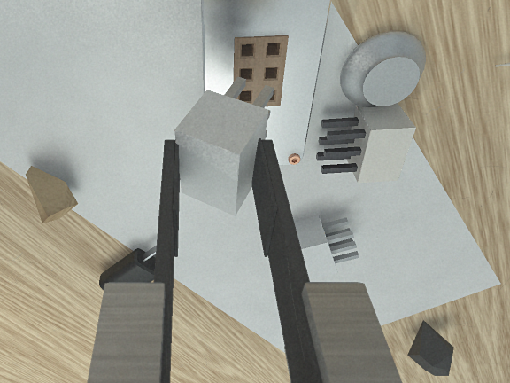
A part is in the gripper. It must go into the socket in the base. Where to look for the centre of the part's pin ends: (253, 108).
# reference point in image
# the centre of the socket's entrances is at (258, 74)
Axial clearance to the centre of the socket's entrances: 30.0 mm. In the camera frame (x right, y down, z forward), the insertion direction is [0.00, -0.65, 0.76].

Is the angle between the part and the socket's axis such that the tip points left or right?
right
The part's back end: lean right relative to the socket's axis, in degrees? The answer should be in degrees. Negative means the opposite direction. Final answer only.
-32
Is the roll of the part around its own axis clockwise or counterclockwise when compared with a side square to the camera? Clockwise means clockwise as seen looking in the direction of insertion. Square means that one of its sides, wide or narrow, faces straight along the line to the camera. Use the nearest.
counterclockwise
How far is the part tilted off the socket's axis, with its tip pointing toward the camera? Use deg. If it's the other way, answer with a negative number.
1
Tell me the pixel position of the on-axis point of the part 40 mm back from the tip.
(209, 172)
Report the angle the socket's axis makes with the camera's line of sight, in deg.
28°
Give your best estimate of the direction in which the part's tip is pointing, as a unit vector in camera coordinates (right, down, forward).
[0.50, -0.69, 0.52]
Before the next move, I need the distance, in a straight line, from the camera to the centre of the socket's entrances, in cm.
20.3 cm
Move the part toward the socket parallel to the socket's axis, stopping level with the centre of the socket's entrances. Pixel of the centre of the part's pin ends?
(245, 75)
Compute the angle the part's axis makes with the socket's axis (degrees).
32°
